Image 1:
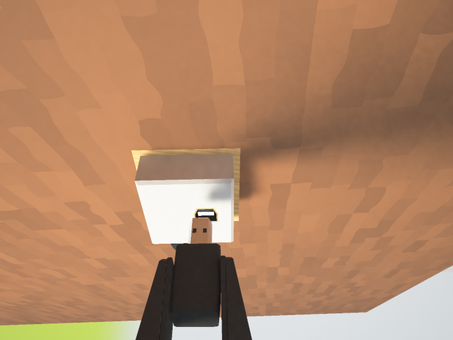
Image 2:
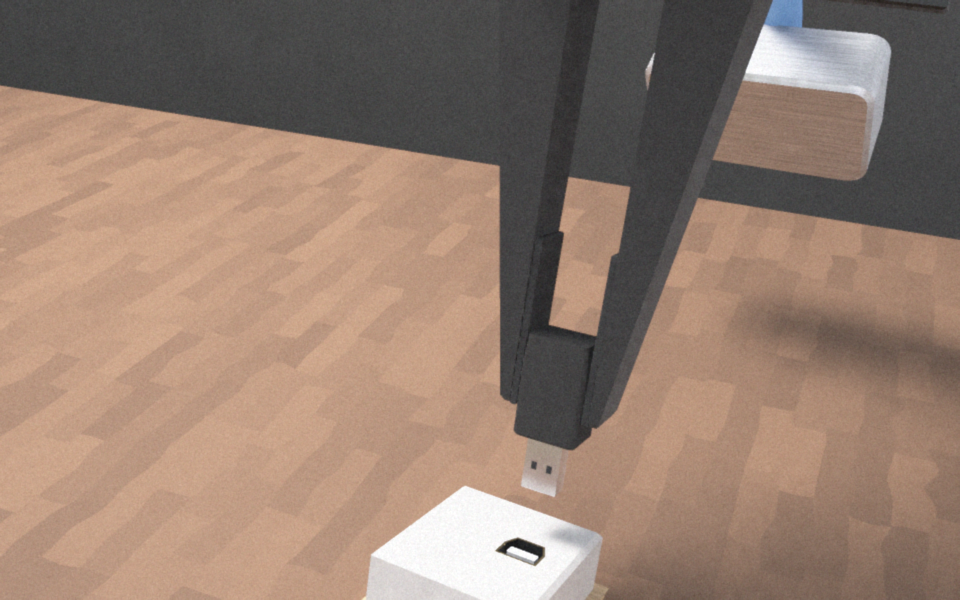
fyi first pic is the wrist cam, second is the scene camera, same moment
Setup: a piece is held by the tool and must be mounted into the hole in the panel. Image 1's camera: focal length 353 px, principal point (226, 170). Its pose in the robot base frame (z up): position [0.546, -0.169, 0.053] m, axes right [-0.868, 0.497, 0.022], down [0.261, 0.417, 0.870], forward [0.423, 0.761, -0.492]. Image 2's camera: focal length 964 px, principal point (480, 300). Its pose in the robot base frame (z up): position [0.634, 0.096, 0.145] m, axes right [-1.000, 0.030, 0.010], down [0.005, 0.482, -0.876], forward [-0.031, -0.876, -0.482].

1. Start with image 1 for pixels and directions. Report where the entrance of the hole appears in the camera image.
(205, 215)

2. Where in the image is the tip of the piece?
(201, 223)

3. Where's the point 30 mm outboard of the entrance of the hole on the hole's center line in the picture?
(204, 285)

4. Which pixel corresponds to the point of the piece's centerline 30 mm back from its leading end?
(196, 304)

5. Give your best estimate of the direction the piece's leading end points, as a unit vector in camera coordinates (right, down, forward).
[0.00, -0.70, 0.72]

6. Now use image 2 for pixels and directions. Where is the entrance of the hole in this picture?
(523, 550)

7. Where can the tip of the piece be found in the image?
(544, 486)

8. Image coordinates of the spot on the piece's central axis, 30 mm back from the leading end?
(564, 356)

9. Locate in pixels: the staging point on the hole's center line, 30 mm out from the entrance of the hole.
(544, 420)

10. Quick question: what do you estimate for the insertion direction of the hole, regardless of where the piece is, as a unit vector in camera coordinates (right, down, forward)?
[-0.14, 0.96, 0.25]

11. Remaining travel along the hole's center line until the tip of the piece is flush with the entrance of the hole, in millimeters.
11 mm

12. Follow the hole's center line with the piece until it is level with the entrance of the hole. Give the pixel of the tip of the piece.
(536, 531)

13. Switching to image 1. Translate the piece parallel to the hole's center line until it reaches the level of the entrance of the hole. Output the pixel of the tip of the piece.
(202, 199)

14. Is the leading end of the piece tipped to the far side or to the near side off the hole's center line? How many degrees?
0°

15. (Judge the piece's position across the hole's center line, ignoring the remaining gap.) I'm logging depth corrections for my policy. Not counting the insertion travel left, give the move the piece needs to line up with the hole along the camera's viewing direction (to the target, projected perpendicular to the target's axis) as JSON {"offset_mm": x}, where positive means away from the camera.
{"offset_mm": 9}

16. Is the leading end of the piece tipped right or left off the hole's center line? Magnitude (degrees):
right, 1°

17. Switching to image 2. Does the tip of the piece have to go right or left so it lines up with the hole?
left

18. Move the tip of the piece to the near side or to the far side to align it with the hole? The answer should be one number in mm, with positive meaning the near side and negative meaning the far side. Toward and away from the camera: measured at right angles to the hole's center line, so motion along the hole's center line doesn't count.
+9

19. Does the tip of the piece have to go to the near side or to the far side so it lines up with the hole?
near side

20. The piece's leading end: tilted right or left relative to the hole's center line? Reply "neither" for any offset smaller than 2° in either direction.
neither

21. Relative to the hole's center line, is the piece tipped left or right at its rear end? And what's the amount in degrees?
left, 1°
